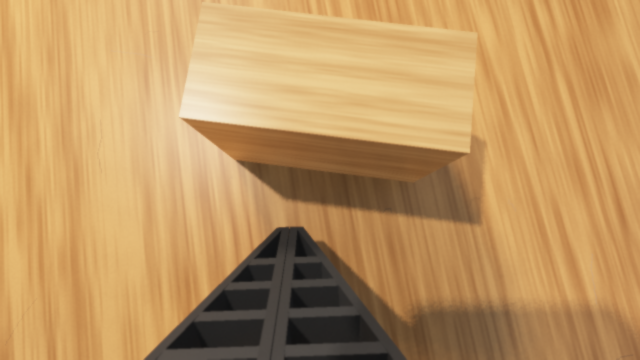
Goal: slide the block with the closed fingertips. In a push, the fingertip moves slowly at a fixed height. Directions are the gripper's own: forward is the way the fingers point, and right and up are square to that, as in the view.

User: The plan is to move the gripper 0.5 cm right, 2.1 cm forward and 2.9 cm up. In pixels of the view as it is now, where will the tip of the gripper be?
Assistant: (304, 137)

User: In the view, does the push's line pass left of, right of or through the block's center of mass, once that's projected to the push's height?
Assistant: Left of it

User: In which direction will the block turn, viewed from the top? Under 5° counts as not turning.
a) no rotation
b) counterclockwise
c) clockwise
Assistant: c

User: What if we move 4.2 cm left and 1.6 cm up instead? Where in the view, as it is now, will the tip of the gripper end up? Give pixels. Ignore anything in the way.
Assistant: (140, 211)
